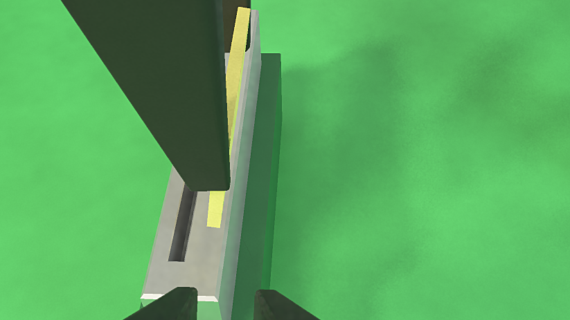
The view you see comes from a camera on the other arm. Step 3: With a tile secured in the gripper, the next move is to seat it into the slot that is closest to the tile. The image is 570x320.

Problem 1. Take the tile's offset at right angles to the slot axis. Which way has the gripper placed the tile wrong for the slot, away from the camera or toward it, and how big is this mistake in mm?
Away from the camera, 1.6 mm.

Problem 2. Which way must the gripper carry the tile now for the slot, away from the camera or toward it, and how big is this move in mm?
Toward the camera, 1.6 mm.

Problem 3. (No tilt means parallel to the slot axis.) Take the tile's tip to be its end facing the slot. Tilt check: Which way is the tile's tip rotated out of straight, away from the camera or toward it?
The tip is rotated 3.3° away from the camera.

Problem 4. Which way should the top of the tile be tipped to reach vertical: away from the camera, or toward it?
away

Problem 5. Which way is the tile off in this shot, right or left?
It's off to the right.

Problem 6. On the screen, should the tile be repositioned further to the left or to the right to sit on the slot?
It should be repositioned further to the left.

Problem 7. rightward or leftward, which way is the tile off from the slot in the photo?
rightward

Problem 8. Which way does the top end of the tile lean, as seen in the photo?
Right
